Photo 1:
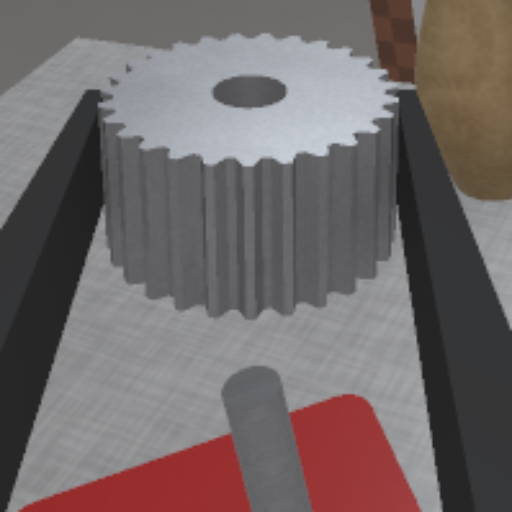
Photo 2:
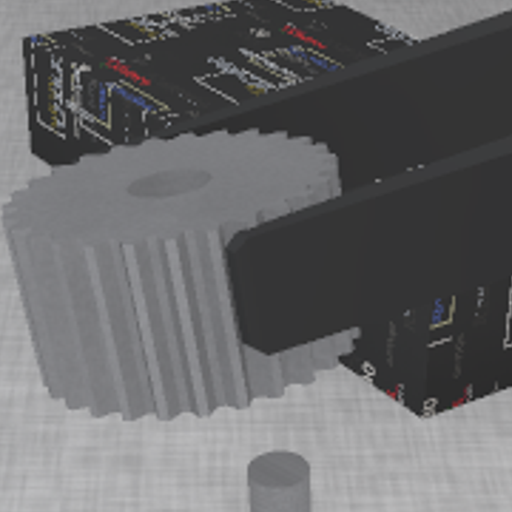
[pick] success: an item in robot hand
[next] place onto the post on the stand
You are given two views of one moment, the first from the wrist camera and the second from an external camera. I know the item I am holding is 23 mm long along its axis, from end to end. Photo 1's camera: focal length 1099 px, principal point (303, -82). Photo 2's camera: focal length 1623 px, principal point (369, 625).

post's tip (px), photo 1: (251, 387)
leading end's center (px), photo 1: (251, 228)
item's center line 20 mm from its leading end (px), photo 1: (249, 109)
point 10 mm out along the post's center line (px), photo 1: (237, 331)
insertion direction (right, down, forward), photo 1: [0.19, 0.94, 0.28]
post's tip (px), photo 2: (278, 469)
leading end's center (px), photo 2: (201, 349)
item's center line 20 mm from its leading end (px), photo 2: (173, 205)
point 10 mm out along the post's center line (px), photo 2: (274, 411)
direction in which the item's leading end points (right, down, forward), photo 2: [0.12, 0.83, 0.54]
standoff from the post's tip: 21.3 mm
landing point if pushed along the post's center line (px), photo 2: (213, 476)
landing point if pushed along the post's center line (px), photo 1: (279, 345)
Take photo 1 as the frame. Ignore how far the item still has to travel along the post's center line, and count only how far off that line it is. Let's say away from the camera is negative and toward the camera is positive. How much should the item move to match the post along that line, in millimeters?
+7.5 mm
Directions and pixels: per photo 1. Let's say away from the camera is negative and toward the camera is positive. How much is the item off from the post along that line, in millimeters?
-7.5 mm
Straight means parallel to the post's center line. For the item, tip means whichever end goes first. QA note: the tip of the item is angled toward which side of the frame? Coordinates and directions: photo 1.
Left
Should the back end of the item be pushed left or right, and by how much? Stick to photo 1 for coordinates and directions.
Left, 11°
